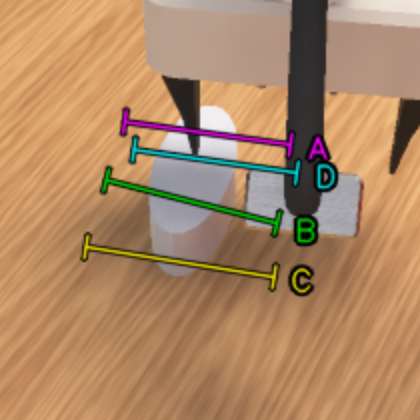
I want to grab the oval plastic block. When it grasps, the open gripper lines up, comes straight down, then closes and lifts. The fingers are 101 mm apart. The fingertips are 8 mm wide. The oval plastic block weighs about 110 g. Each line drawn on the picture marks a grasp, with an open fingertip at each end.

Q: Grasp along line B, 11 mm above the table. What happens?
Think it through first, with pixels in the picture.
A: Open fingertips: [106, 180] and [277, 223]
Way in: clear.
The fingers overlap it by 23 mm from their tips.
Width at the pads: 43 mm
Once gripped, the pads press on it head-on.
Weight: about 110 g
Center of mass: [194, 187], 5 mm horizontally from the middle of where it's gripped
The pads can hold that.
Answer: It's held firmly, and lifts cleanly.
